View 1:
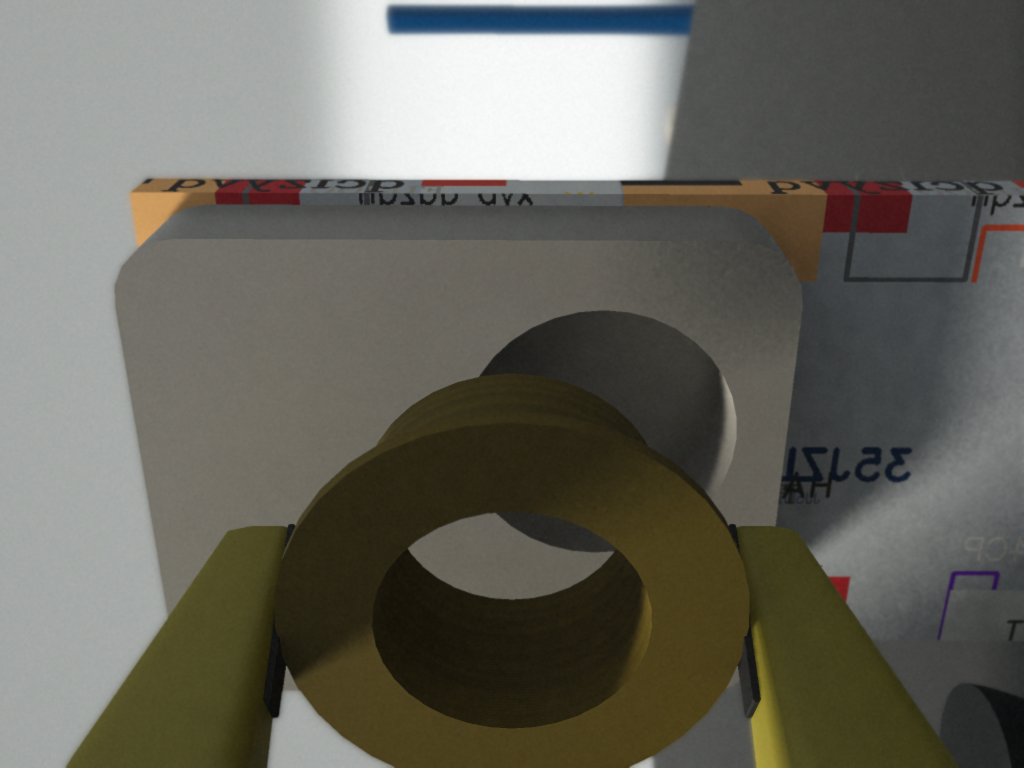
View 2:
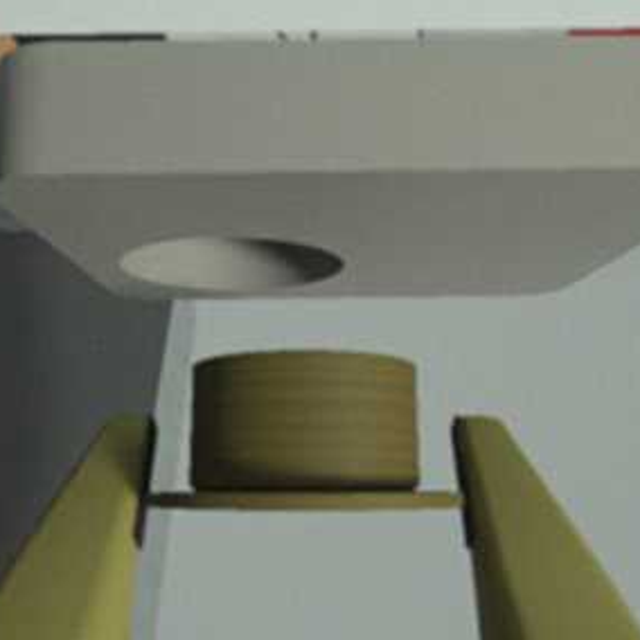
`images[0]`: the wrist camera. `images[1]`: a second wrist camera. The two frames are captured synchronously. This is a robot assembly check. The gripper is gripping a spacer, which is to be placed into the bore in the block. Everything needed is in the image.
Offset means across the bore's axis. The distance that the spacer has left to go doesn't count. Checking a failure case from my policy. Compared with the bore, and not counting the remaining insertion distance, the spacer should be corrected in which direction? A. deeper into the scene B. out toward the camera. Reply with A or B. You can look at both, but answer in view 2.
A
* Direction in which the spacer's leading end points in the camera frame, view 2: [0.00, -0.98, 0.22]
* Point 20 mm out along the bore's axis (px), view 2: (233, 393)
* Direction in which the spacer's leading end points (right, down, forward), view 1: [0.00, -0.48, 0.88]
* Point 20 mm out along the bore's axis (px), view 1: (610, 522)
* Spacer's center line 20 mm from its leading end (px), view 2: (304, 501)
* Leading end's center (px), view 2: (304, 369)
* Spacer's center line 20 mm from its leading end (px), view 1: (511, 622)
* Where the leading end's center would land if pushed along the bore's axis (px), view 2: (303, 266)
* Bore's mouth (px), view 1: (599, 438)
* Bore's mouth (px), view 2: (233, 267)
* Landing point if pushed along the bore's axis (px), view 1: (513, 438)
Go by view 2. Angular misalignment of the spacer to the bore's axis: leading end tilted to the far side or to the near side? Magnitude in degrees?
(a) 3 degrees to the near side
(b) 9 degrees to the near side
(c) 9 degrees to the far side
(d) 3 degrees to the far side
d
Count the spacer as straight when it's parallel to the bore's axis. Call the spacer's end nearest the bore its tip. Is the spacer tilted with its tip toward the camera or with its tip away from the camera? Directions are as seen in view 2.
It's tilted 3° with its tip away from the camera.
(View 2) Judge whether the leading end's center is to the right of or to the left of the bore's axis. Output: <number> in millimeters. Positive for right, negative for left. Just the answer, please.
11.0
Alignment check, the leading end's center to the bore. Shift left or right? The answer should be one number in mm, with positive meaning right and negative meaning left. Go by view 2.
-11.0
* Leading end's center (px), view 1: (511, 505)
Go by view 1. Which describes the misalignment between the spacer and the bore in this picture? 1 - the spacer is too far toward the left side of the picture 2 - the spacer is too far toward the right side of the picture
1
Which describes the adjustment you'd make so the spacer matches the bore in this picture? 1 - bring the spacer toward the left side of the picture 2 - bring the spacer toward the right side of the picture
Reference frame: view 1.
2
